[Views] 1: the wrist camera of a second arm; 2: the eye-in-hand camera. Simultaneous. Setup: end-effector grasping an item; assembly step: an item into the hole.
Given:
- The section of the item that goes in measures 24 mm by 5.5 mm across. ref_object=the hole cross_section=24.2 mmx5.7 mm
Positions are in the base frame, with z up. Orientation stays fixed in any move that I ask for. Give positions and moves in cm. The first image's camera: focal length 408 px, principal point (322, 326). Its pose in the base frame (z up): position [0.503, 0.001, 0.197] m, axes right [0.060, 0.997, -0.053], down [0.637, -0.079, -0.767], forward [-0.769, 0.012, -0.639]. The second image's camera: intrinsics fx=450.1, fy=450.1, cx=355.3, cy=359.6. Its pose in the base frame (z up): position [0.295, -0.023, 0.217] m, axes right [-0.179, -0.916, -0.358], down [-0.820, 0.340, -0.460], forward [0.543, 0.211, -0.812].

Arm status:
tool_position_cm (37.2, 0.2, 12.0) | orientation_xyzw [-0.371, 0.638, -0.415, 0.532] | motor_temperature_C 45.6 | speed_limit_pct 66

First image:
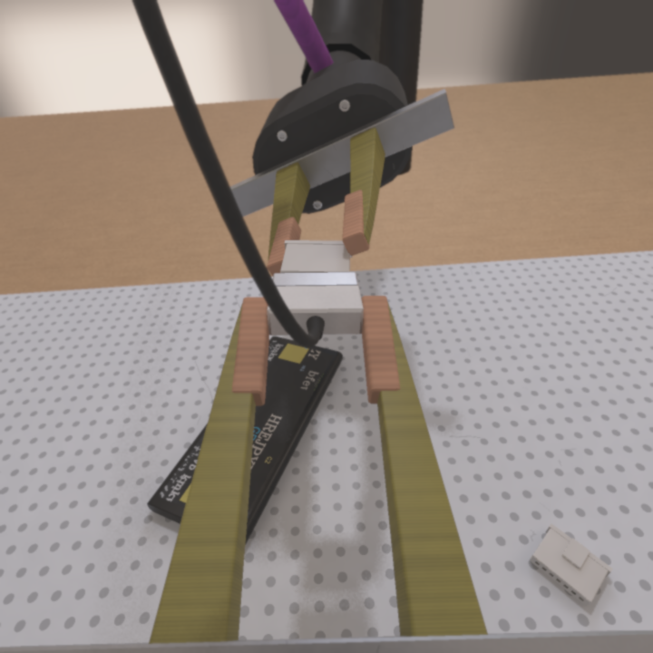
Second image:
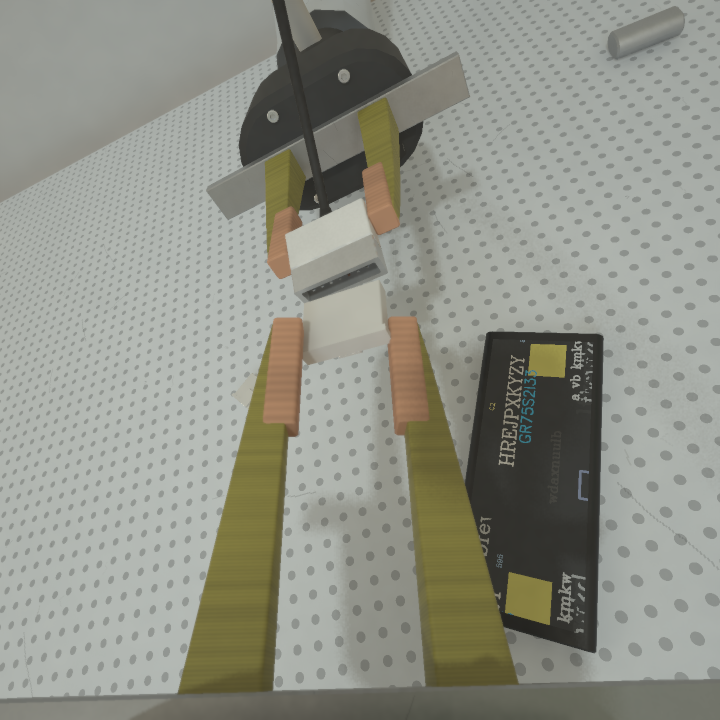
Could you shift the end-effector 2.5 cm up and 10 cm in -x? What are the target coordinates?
(27.2, 0.2, 14.5)
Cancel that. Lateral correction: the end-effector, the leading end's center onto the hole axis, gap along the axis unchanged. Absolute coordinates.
(37.2, 0.2, 12.0)
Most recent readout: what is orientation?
[-0.371, 0.638, -0.415, 0.532]
